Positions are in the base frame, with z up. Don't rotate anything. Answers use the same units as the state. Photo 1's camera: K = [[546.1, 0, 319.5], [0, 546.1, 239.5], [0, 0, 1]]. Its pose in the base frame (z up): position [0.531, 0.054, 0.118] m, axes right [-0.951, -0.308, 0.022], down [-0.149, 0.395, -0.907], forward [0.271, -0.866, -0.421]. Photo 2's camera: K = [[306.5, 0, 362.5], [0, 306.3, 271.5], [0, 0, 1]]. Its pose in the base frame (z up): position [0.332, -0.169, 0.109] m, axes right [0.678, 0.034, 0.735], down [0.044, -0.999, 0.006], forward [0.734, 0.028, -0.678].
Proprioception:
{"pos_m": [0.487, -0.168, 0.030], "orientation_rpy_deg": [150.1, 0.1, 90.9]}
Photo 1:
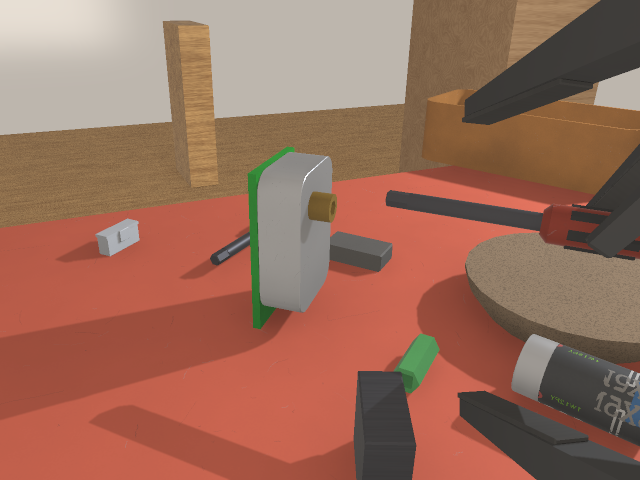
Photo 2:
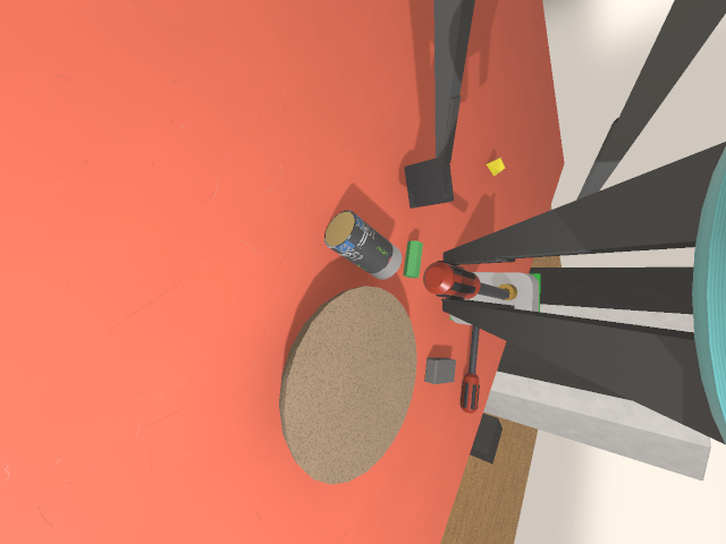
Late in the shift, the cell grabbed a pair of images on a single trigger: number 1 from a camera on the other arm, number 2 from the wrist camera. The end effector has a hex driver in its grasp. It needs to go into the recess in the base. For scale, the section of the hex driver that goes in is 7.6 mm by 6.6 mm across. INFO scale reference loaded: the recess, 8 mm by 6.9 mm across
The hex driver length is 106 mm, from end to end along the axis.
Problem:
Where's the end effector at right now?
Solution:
[0.487, -0.168, 0.030]
